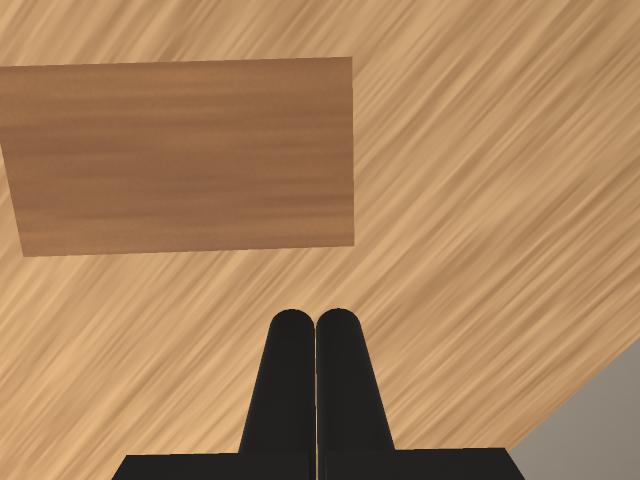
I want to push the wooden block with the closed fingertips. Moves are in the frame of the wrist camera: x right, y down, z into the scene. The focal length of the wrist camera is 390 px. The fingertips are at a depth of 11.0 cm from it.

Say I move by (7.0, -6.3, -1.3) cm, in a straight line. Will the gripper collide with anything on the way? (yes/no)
no

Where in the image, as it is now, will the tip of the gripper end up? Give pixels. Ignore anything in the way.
(594, 93)

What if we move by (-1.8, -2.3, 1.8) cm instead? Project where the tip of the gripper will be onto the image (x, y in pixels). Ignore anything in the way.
(261, 252)
